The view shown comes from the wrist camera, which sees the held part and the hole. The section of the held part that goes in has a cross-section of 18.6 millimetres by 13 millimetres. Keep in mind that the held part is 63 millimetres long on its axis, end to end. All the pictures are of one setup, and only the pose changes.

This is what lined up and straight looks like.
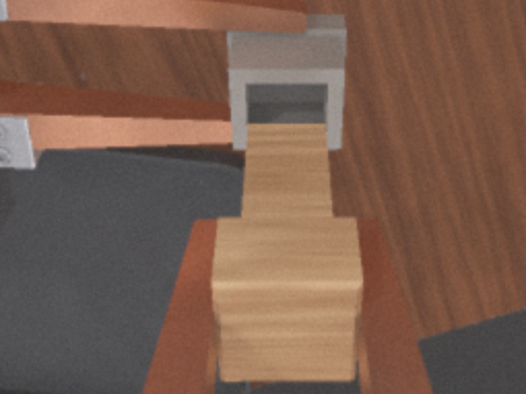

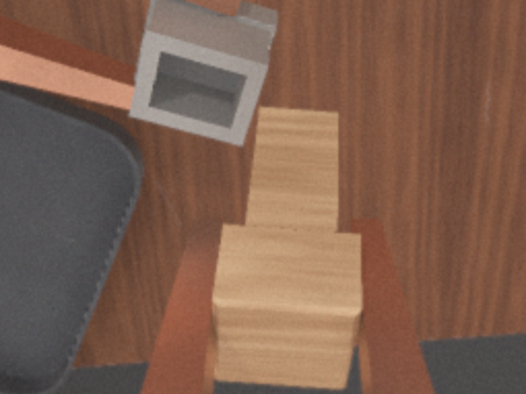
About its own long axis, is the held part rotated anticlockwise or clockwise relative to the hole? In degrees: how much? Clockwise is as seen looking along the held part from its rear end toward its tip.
Anticlockwise, 14°
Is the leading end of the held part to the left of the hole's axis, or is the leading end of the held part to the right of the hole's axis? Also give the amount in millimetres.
Right, 25 mm
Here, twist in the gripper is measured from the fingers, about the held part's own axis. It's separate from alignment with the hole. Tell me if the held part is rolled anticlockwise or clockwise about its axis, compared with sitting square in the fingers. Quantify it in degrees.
Clockwise, 3°
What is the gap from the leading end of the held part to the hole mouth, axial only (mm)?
10 mm

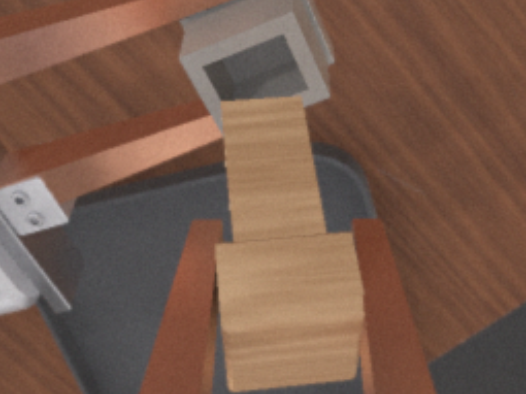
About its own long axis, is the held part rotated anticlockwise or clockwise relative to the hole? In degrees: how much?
Clockwise, 23°
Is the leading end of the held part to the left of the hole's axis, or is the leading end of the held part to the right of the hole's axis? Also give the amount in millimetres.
Right, 2 mm
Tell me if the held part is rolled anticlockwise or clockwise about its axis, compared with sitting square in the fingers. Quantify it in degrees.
Clockwise, 1°
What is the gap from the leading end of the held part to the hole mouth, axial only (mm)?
10 mm
